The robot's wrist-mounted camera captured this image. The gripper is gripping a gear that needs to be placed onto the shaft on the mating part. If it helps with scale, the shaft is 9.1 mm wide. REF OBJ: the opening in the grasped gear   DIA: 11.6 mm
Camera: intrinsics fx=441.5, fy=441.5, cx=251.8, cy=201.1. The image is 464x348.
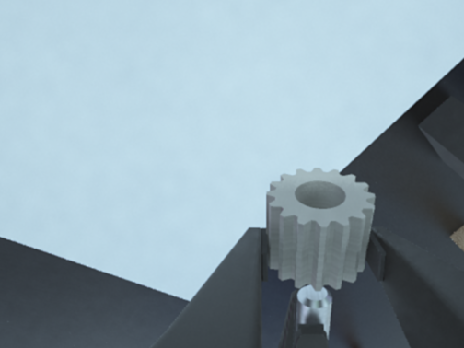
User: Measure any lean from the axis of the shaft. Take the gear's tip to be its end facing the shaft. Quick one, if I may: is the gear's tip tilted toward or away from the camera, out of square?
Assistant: Away
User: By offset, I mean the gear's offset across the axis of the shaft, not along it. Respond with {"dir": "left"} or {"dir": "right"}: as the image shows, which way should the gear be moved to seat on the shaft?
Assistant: {"dir": "right"}
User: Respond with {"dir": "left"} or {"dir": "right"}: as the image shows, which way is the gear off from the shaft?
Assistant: {"dir": "left"}
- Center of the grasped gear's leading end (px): x=315, y=255
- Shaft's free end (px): x=315, y=292
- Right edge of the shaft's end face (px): x=327, y=293
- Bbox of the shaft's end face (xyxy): [303, 284, 327, 300]
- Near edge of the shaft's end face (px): x=314, y=300
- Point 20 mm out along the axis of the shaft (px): x=319, y=228
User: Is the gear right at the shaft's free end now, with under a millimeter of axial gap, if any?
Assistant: No
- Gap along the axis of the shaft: 12 mm
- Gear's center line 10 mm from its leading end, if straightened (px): x=317, y=222
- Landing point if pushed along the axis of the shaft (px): x=312, y=291
